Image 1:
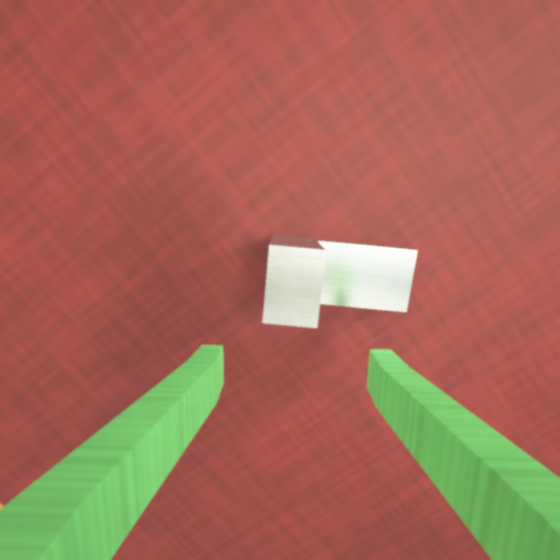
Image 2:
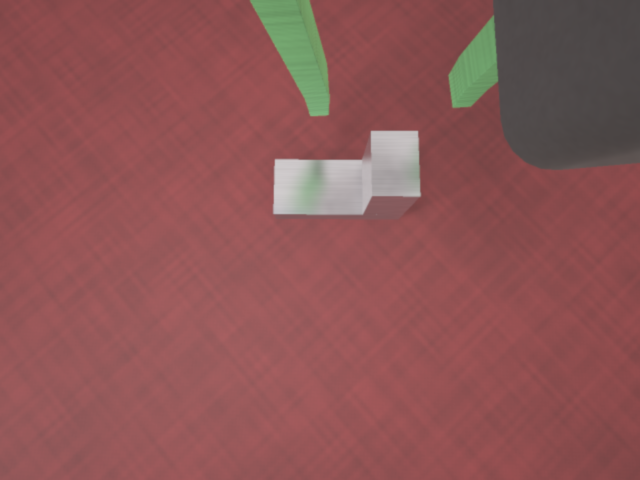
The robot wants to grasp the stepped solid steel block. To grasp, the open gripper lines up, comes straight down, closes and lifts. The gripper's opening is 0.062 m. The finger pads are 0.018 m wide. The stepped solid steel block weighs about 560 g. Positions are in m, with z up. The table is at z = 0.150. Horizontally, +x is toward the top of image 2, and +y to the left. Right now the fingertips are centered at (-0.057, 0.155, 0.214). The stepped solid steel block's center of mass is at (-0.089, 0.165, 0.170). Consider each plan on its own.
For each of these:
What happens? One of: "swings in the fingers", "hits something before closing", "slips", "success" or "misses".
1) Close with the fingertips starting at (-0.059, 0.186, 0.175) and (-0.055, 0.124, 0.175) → misses
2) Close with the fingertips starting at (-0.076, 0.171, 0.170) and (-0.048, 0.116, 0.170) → slips
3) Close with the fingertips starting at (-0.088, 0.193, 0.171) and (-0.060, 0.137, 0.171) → slips
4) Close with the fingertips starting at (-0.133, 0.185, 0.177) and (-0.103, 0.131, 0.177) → slips
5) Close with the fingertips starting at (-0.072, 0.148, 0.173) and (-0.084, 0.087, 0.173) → hits something before closing
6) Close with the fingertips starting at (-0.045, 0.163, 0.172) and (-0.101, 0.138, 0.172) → hits something before closing
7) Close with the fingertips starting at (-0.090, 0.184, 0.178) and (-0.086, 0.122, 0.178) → success
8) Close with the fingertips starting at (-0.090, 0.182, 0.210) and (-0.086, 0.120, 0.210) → misses
